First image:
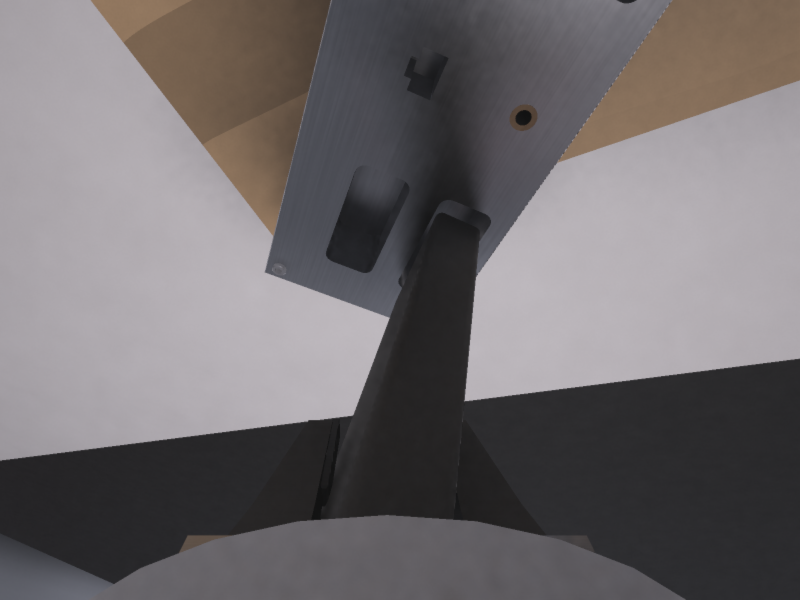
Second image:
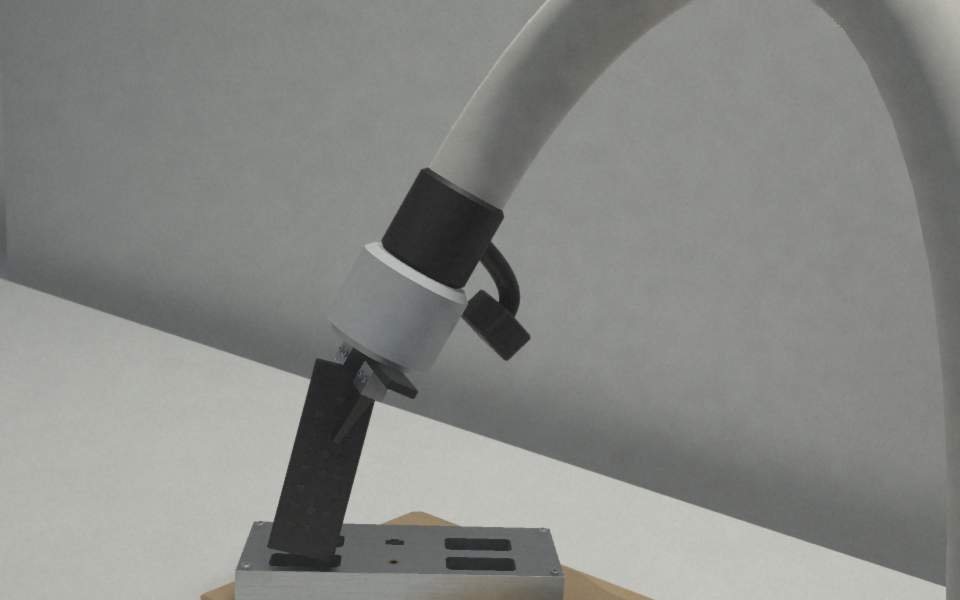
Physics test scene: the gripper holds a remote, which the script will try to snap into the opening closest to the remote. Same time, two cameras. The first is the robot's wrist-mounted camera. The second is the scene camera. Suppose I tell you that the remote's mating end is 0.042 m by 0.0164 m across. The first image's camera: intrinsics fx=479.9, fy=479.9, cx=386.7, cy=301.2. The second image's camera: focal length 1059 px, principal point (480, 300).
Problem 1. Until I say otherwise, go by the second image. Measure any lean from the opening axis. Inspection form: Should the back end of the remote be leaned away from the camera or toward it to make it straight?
The back end should be leaned 7° toward the camera.
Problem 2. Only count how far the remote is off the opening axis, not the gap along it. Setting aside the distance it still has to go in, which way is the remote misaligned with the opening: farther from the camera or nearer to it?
Farther
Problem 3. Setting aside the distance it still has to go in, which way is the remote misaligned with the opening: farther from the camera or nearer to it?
Farther
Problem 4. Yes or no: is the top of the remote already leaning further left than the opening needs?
no
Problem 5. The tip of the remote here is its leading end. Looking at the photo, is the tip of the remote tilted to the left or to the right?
To the left.
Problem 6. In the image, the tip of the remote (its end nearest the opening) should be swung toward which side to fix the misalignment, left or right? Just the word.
right
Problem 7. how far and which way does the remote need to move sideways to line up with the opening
3.3 mm right
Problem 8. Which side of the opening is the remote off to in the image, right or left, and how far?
Left, 3.3 mm
